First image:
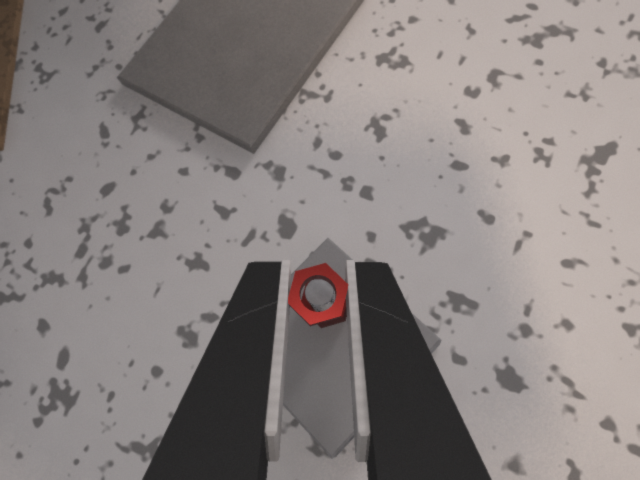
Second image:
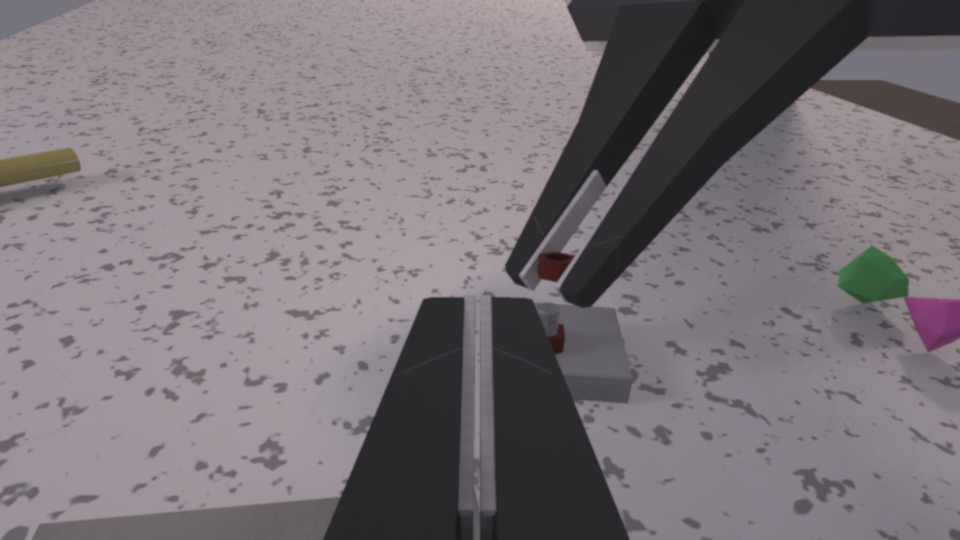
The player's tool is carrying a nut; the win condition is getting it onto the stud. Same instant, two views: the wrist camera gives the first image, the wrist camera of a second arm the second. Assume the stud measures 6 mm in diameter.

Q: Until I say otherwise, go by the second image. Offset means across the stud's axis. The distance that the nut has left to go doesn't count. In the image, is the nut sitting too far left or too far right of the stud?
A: Right
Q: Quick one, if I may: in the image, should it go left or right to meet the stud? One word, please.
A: left
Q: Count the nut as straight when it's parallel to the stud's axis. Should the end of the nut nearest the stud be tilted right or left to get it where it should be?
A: left
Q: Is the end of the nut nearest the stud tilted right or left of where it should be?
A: right
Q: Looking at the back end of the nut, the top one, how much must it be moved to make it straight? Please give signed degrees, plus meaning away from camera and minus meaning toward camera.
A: -11.3°
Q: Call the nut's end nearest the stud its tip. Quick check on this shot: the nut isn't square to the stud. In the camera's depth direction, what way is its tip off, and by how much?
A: Toward the camera, 11.3°
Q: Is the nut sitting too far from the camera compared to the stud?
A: Yes
